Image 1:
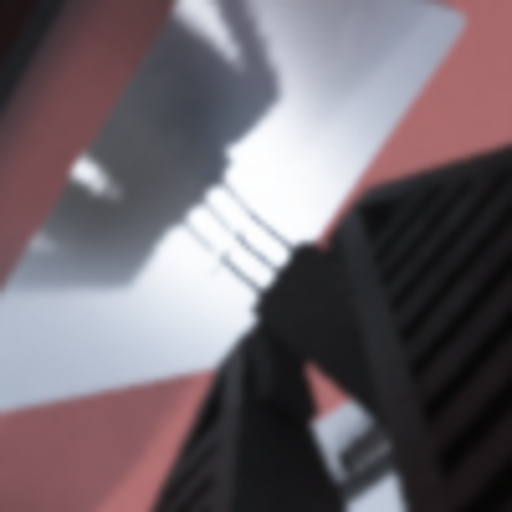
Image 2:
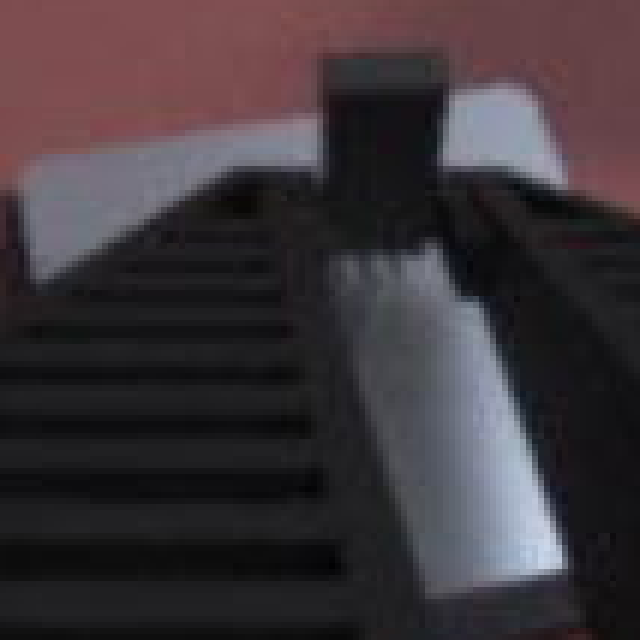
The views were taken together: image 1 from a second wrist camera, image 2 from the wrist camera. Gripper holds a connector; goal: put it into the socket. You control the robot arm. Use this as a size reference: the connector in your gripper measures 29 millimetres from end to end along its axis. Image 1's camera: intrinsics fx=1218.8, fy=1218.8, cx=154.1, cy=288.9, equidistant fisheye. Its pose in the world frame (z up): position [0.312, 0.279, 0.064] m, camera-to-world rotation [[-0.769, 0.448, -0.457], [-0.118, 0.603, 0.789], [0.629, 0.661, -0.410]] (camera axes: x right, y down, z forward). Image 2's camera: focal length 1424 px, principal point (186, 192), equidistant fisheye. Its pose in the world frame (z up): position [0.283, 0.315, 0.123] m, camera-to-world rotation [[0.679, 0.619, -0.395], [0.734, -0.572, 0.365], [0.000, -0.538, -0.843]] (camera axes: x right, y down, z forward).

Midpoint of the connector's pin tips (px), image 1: (235, 236)
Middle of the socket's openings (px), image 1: (228, 251)
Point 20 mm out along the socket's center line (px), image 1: (369, 393)
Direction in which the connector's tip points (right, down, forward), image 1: [-0.67, -0.60, 0.44]
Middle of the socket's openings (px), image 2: (391, 257)
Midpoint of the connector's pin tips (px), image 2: (370, 274)
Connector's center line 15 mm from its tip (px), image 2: (377, 180)
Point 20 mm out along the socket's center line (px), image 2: (423, 125)
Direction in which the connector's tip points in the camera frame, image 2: [0.07, 0.53, 0.85]
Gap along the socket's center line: 0.4 mm
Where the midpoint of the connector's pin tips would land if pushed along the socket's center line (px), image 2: (369, 276)
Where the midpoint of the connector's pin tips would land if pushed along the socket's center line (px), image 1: (233, 233)

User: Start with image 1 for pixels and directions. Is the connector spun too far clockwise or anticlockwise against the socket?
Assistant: clockwise

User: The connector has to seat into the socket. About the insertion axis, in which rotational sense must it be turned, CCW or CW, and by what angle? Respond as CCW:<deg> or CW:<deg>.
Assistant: CCW:11

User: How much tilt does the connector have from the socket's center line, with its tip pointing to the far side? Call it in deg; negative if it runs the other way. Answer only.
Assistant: 2

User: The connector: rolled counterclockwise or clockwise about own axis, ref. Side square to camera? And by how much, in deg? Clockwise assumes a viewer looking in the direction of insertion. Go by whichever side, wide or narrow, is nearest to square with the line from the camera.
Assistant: Hard to tell from this view: probably between 6 degrees clockwise and 32 degrees counterclockwise. I'd look again from closer, or from another side.

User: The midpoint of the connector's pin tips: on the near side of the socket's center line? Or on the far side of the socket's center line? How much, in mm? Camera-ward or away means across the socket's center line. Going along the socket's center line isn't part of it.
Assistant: 2.2 mm to the near side

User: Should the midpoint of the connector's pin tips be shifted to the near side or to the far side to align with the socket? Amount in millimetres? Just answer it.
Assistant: 2.2 mm to the far side

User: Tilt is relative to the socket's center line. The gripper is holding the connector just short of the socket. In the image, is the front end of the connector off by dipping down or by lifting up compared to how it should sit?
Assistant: down

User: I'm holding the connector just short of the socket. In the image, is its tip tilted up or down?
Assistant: Down

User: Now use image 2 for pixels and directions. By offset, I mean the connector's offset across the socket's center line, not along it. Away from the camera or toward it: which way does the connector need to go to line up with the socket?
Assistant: away

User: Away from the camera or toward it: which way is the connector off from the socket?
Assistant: toward
